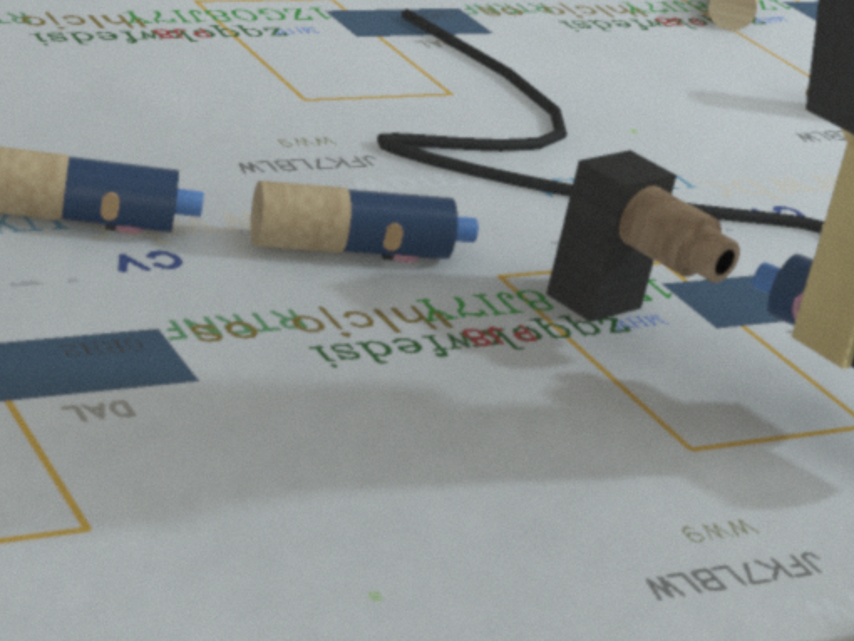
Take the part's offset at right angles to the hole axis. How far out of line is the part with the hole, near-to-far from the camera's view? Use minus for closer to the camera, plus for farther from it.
+3 mm

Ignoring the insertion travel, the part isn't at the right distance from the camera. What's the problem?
It's too far from the camera.

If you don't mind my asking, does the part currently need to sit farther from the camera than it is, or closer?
closer

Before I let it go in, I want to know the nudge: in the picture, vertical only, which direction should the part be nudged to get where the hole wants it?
Down

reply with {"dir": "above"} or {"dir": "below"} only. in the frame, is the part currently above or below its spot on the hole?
{"dir": "above"}

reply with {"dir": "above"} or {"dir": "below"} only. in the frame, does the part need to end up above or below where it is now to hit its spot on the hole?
{"dir": "below"}

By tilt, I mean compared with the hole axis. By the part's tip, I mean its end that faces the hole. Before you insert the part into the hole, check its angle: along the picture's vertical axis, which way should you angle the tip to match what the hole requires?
Up

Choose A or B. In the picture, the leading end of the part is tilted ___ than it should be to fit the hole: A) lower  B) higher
A

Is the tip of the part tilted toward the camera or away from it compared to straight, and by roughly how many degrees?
Toward the camera, 7.7°

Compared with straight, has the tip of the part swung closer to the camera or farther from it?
closer

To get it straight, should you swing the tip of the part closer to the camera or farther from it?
farther
